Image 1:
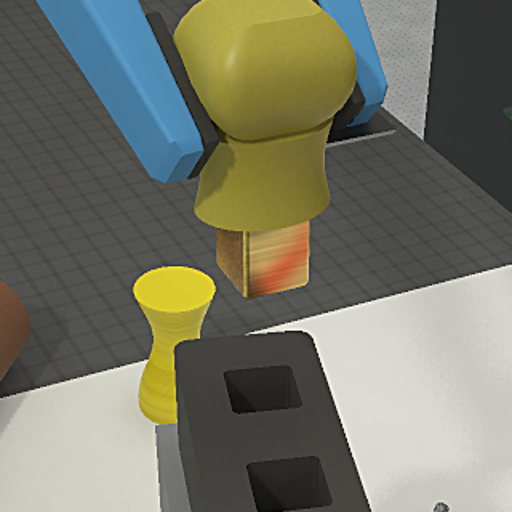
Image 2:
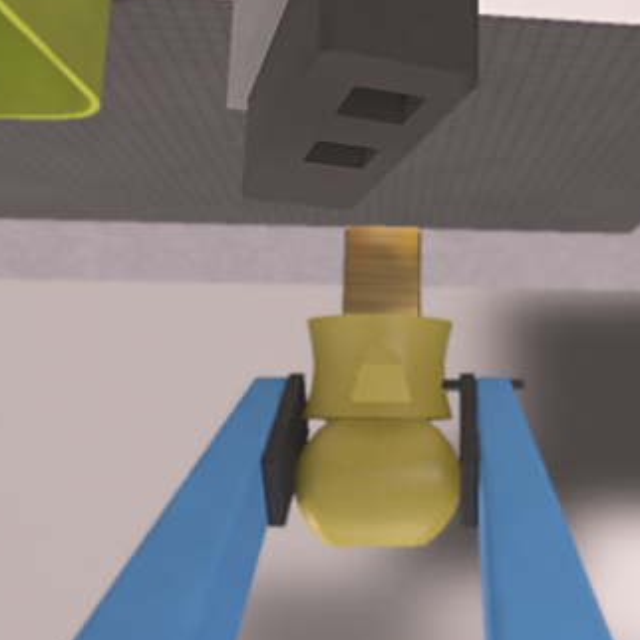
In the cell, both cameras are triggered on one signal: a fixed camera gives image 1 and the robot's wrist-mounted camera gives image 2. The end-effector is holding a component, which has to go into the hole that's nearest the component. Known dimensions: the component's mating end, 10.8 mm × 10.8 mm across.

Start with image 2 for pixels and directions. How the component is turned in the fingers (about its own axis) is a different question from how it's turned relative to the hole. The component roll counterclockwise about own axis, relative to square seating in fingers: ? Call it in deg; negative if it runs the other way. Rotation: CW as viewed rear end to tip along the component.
-7
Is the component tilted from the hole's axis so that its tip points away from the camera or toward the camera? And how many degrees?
0°
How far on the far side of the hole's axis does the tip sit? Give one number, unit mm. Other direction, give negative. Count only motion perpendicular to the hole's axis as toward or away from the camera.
-2
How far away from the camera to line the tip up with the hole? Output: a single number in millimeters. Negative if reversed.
+2
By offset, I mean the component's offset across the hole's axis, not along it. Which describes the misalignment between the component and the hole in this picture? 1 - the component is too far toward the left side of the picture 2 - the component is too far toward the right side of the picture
2
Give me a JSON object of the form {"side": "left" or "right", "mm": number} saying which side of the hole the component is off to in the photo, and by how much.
{"side": "right", "mm": 1}
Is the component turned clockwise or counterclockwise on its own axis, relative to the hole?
Counterclockwise
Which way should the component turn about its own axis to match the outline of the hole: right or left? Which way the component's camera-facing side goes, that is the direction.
Right
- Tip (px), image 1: (262, 274)
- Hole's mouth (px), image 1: (262, 388)
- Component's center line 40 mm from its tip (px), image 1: (264, 20)
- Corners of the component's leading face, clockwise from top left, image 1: (217, 265), (277, 250), (307, 284), (246, 300)
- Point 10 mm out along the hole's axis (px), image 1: (262, 339)
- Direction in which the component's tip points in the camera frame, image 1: [-0.07, 0.75, 0.66]
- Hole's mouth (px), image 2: (380, 106)
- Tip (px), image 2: (382, 236)
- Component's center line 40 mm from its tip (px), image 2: (376, 523)
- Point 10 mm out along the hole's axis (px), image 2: (378, 168)
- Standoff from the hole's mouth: 21 mm
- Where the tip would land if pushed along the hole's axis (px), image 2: (384, 102)
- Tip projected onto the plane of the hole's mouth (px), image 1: (261, 382)
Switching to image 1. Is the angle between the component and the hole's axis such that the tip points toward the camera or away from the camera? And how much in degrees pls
0°
